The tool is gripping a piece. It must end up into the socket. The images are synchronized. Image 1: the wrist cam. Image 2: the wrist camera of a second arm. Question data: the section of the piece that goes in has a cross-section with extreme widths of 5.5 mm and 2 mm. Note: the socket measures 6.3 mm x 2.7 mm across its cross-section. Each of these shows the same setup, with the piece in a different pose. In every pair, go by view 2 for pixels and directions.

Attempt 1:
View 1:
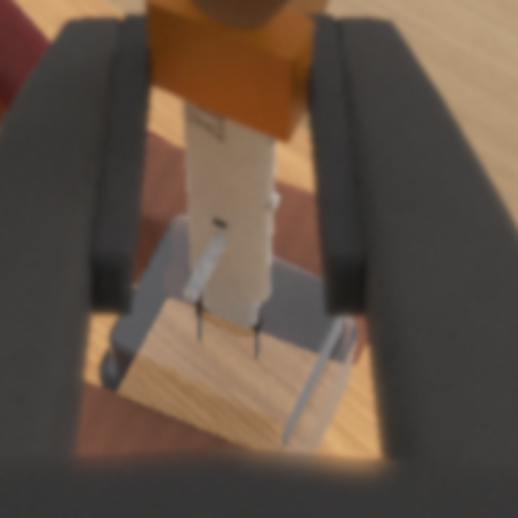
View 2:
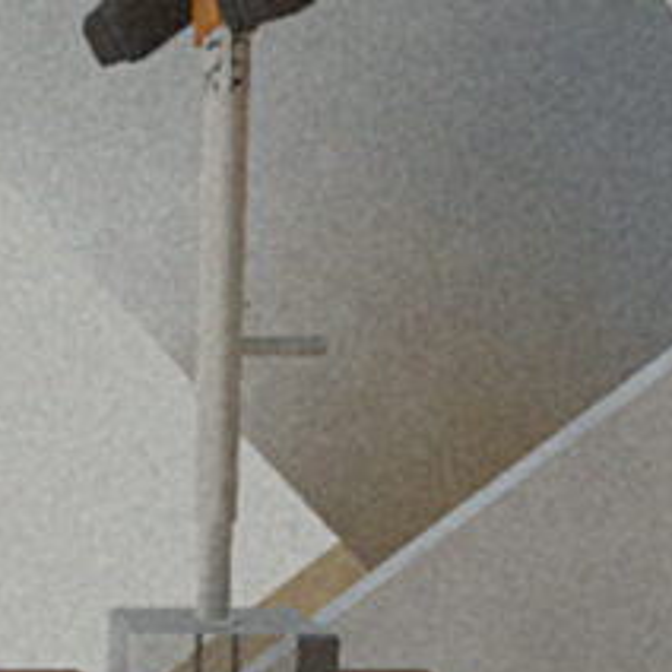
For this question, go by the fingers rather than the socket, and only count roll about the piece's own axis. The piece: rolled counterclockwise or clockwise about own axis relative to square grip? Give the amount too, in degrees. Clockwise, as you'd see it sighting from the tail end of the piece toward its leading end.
26° clockwise
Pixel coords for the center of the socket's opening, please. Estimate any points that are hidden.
[217, 619]
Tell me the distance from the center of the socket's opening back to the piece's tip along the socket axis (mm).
0.2

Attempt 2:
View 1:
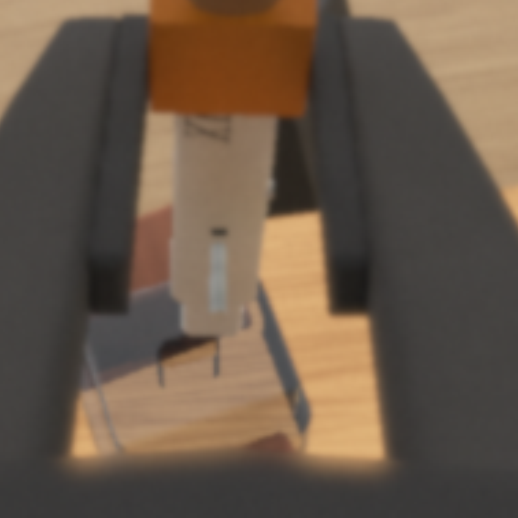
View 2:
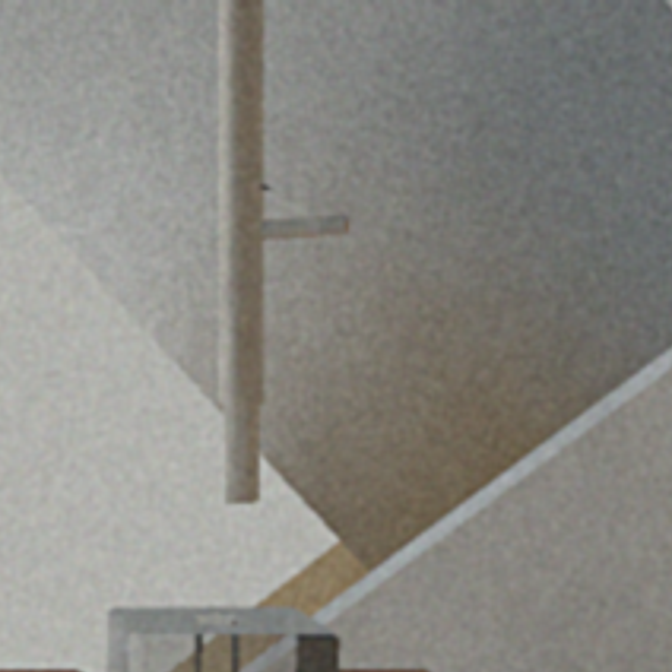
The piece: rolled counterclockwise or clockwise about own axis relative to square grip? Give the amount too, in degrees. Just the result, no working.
0°
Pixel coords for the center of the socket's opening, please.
[217, 619]
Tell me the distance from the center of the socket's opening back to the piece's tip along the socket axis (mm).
8.5
